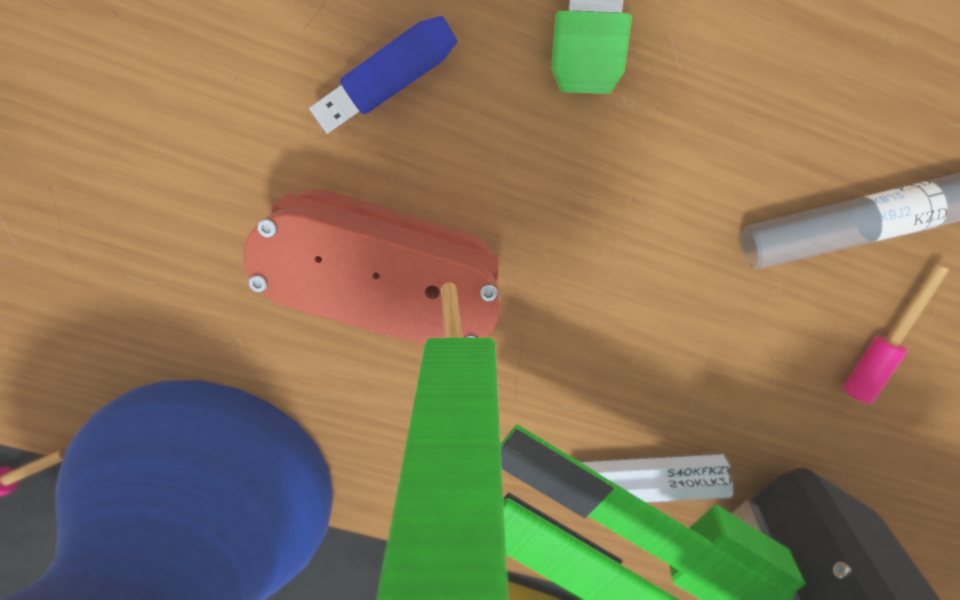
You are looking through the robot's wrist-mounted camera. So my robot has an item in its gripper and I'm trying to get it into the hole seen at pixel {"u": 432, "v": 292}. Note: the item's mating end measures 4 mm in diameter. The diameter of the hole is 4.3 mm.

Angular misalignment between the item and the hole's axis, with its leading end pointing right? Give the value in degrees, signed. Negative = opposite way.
-7
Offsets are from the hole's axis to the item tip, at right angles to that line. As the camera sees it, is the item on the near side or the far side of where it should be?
the near side
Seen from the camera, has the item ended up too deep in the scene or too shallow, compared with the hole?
Too shallow
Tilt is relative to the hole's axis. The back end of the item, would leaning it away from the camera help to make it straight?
No
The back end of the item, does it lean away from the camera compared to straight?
Yes
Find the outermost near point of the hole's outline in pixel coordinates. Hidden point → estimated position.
(433, 285)
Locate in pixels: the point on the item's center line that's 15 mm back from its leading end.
(452, 322)
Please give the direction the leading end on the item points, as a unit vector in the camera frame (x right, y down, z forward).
[-0.10, -0.54, 0.84]
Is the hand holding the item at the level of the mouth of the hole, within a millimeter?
No
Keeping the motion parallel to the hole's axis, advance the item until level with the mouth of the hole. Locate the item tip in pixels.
(450, 274)
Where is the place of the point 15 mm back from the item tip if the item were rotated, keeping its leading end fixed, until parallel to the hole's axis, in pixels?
(445, 314)
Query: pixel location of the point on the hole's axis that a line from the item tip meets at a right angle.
(429, 307)
